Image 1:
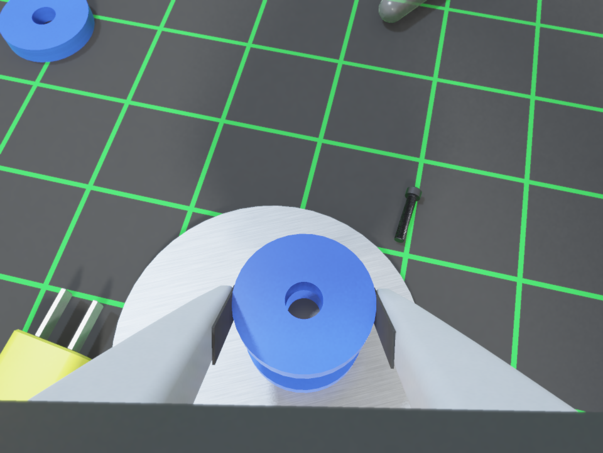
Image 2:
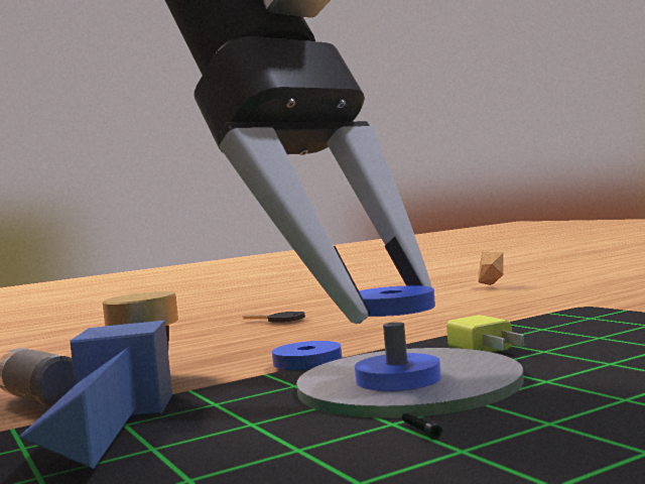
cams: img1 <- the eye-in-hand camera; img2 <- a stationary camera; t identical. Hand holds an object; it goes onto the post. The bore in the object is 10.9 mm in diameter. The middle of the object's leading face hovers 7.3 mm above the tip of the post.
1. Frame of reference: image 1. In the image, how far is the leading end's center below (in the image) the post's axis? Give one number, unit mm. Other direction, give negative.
0.0
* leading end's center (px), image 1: (304, 307)
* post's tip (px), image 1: (303, 314)
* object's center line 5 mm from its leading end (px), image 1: (304, 303)
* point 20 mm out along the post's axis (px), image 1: (303, 295)
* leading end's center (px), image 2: (392, 308)
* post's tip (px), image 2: (393, 324)
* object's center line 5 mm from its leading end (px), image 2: (391, 298)
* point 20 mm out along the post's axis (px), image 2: (390, 282)
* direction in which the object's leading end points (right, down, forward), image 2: [0.09, 0.99, 0.06]
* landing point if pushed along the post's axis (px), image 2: (393, 324)
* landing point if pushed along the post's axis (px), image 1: (304, 314)
